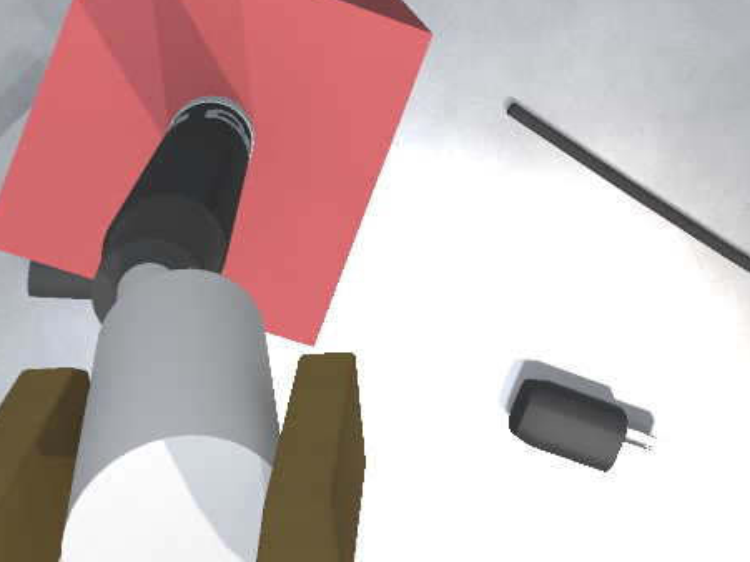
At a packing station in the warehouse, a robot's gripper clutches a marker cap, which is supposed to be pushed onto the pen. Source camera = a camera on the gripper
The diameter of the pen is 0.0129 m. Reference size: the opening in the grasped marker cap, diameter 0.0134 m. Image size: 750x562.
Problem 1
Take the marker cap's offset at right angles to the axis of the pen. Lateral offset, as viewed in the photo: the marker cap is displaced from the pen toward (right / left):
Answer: Right
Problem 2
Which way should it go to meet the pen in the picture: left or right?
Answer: Left
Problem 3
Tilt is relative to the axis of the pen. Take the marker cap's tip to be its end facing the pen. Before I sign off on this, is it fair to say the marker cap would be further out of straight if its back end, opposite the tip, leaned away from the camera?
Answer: Yes
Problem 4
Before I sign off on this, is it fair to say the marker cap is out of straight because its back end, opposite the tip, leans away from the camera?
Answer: Yes
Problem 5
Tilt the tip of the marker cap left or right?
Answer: Right
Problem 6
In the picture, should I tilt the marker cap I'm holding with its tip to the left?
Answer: No
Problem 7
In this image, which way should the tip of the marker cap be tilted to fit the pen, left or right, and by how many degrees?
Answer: Right, 7 degrees
